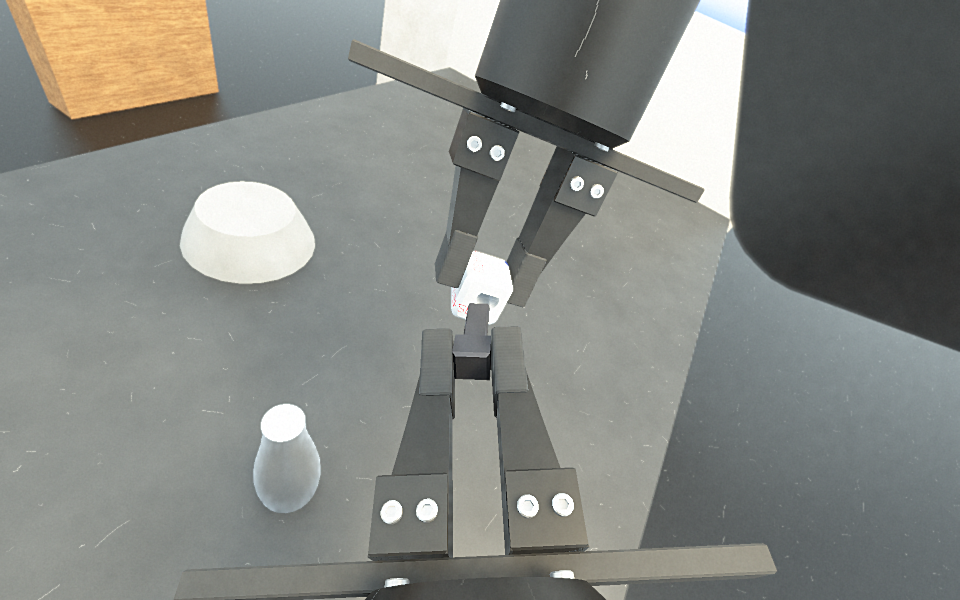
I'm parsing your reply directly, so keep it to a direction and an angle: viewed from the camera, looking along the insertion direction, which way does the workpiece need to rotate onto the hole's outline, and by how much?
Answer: clockwise 23°
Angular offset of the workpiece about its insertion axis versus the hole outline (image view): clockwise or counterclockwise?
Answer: counterclockwise
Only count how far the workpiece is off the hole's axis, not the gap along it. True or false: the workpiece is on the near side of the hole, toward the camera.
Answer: True
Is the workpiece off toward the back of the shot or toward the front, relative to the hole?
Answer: Toward the front
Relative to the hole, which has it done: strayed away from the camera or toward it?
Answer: toward
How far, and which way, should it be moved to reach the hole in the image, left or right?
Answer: 3.5 mm right
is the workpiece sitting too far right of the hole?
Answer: no
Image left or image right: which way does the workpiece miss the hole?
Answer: Image left
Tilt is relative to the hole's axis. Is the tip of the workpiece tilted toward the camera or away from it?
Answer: away
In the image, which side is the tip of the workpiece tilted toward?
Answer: Right
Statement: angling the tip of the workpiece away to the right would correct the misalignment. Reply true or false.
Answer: false
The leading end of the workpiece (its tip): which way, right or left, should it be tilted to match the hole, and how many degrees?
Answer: Left, 7°
